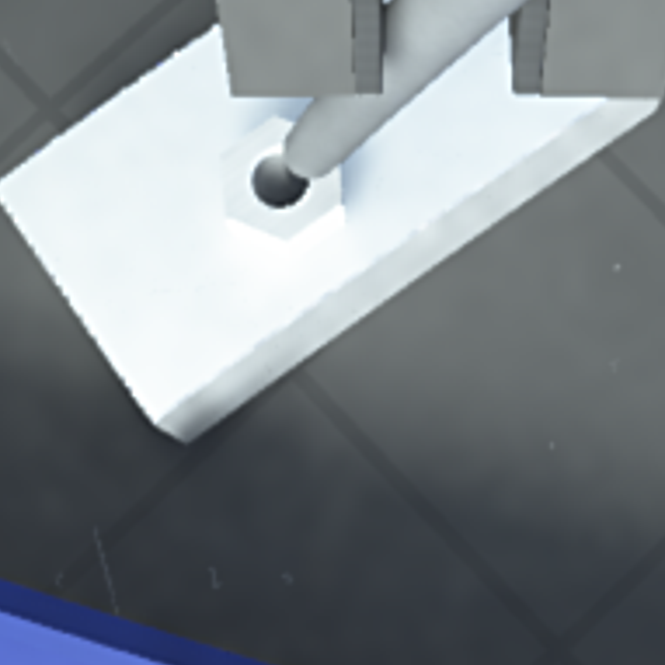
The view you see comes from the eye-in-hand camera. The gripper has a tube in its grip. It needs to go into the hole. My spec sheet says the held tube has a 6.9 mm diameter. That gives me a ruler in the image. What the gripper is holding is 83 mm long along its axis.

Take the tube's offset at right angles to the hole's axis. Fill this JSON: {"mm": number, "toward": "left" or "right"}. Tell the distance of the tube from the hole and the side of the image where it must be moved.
{"mm": 5, "toward": "left"}
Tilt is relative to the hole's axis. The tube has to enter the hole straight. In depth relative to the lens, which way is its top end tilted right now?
Toward the lens
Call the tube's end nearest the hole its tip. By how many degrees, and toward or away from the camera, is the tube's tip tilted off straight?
12 degrees, away from the camera.
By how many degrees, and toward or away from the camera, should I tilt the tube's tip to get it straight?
12 degrees, toward the camera.
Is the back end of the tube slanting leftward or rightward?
It slants rightward.
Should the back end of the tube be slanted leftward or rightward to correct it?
It should be slanted leftward.
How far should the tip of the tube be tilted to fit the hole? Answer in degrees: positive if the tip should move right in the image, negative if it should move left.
+9°
